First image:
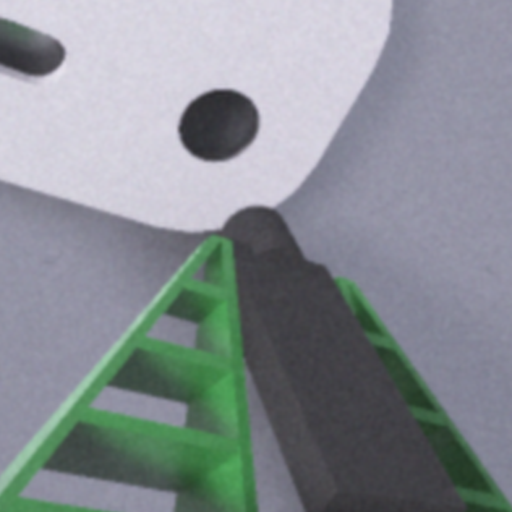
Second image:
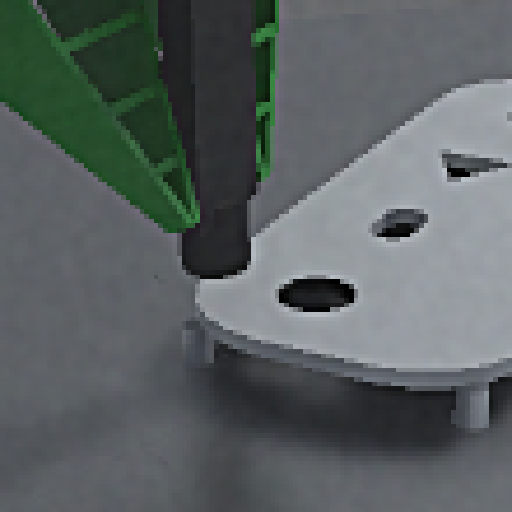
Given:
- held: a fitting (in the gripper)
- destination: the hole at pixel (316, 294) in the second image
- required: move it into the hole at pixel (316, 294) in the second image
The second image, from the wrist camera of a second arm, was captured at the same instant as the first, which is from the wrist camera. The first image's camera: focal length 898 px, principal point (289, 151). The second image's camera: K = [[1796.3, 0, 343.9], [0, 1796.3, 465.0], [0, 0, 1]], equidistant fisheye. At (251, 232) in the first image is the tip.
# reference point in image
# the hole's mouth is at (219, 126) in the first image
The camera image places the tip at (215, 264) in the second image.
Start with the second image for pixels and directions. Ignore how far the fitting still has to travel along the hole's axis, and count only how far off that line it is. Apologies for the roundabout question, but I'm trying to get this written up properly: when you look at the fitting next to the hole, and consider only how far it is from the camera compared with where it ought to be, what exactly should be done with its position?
Move it farther from the camera
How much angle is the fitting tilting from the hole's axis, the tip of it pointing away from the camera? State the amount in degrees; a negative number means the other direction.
2
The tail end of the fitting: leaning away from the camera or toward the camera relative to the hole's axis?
Toward
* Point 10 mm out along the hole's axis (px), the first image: (234, 158)
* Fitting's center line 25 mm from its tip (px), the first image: (303, 336)
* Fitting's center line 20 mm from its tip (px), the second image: (211, 145)
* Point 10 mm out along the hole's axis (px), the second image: (315, 236)
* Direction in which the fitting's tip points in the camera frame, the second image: [0.00, 0.84, 0.54]
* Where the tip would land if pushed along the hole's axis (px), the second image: (217, 305)
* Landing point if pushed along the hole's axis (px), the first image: (241, 208)
